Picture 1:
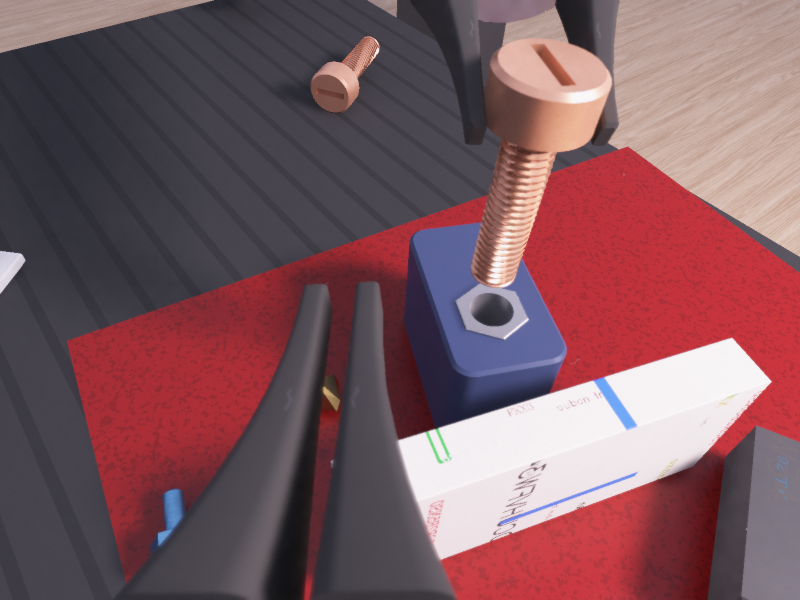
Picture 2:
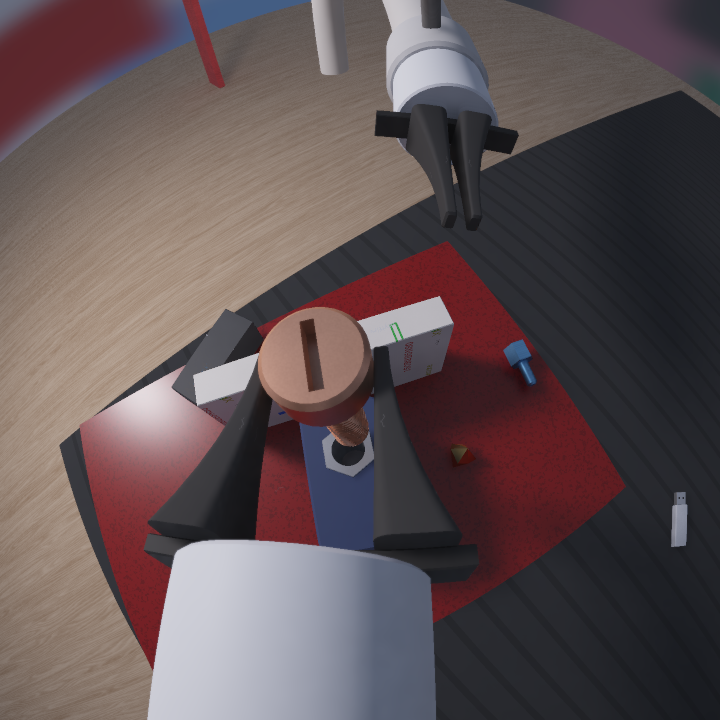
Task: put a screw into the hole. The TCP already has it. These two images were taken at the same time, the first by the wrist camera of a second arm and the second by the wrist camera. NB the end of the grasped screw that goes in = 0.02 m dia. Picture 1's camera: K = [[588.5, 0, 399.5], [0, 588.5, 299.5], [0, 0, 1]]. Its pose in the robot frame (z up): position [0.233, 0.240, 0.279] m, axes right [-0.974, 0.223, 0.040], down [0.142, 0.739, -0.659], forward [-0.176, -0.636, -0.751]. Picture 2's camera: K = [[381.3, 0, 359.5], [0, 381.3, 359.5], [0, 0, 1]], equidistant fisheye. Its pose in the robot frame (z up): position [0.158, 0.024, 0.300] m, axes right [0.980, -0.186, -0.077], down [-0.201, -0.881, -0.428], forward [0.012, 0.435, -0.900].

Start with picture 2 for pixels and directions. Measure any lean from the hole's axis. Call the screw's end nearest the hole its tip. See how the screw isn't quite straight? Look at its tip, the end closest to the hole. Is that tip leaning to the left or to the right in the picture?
Right
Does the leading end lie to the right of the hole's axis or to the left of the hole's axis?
Right
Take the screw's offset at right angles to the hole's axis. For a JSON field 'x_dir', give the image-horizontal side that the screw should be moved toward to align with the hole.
left
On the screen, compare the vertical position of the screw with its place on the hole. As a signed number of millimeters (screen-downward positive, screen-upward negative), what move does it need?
+5 mm
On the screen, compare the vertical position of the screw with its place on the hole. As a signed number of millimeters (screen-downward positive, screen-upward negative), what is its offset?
-5 mm
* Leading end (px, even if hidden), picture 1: [492, 272]
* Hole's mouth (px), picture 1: [491, 309]
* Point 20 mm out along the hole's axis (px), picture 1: [498, 280]
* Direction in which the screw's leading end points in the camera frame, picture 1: [-0.08, 0.66, 0.75]
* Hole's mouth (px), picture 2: [348, 449]
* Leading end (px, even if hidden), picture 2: [351, 429]
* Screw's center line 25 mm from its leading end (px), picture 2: [344, 416]
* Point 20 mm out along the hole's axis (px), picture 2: [344, 442]
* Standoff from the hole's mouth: 30 mm
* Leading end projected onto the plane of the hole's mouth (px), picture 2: [356, 442]
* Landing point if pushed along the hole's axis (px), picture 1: [482, 317]
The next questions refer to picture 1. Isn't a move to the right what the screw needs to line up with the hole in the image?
Yes
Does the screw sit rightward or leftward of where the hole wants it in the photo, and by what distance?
Leftward, 3 mm
